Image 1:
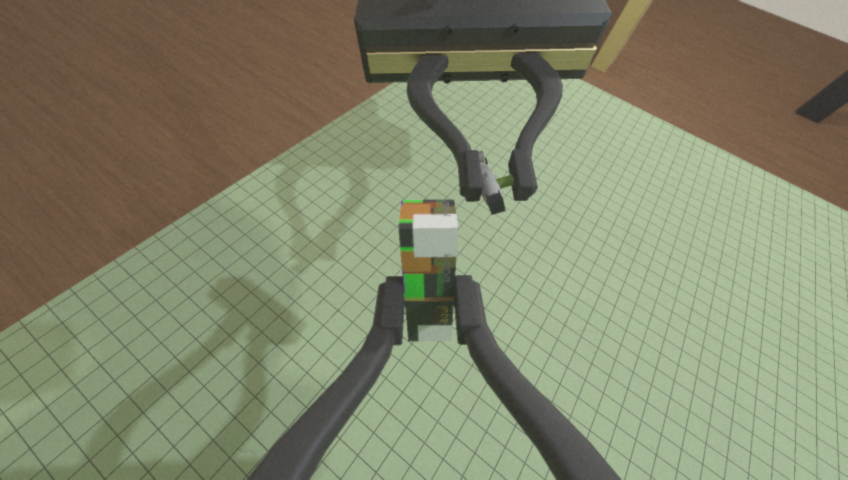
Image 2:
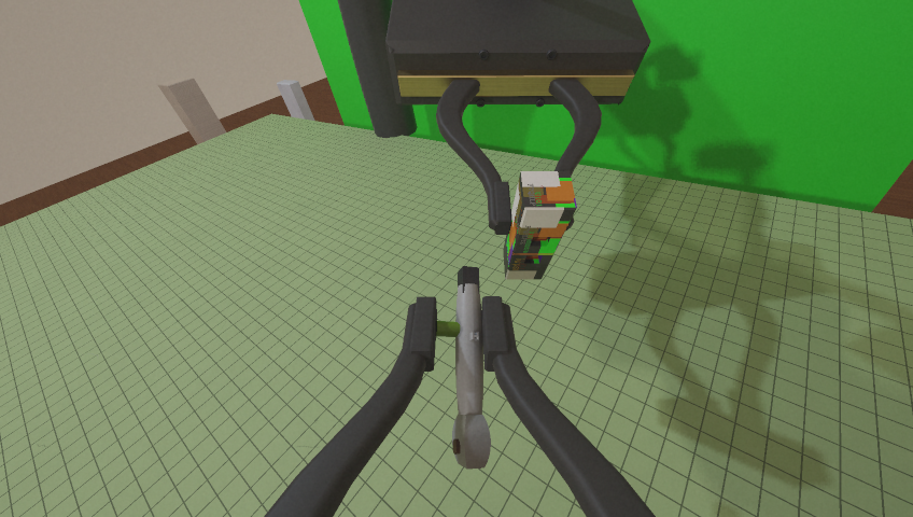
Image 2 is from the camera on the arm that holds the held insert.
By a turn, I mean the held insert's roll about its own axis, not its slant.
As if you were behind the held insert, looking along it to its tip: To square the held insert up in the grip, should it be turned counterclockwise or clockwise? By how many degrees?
17° counterclockwise

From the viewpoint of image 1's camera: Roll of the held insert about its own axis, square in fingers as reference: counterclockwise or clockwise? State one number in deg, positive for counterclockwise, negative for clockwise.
17
